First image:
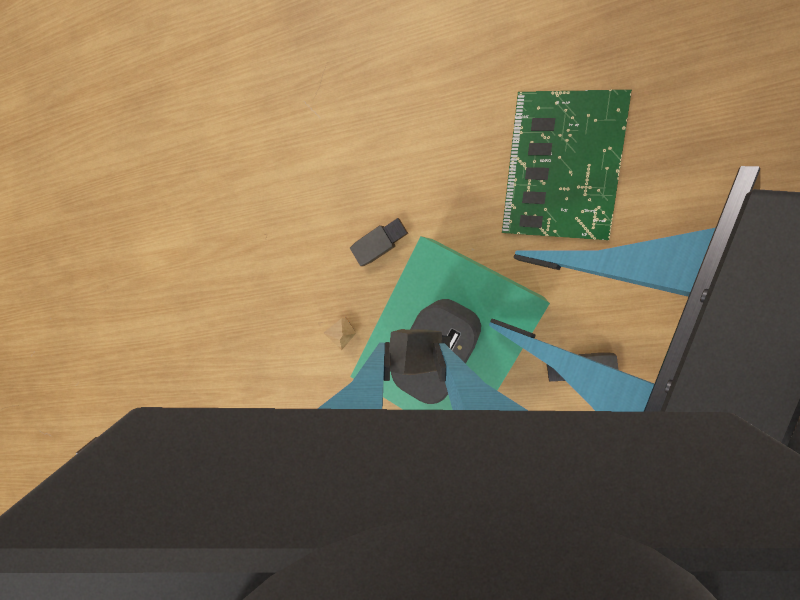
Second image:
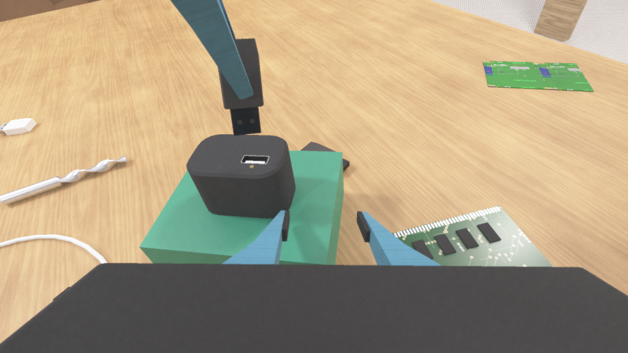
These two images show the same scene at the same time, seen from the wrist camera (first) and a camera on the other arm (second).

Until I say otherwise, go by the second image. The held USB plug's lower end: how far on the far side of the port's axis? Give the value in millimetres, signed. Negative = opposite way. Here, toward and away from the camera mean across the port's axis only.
0

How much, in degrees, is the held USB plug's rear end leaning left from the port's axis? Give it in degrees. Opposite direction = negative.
-9

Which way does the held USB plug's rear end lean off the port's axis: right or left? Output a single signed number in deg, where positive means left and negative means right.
-9

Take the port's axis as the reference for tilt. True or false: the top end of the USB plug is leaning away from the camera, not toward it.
True

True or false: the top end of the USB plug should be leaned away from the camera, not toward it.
False

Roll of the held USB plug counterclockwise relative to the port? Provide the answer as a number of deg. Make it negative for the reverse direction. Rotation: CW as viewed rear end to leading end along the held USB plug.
25
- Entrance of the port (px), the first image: (450, 341)
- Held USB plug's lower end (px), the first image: (445, 348)
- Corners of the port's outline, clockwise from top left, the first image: (451, 328), (460, 333), (448, 355), (439, 350)
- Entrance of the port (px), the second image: (255, 159)
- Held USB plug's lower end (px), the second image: (247, 133)
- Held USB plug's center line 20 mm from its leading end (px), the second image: (241, 87)
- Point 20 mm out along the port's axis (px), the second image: (244, 125)
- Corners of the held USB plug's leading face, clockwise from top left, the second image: (233, 133), (260, 130), (261, 133), (233, 136)
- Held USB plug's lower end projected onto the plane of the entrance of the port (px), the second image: (255, 159)
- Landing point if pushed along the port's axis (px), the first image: (450, 341)

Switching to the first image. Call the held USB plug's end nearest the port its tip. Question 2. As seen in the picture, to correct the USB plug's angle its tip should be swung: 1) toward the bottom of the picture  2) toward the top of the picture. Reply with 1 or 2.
2

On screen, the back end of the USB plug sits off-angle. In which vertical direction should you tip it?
Down
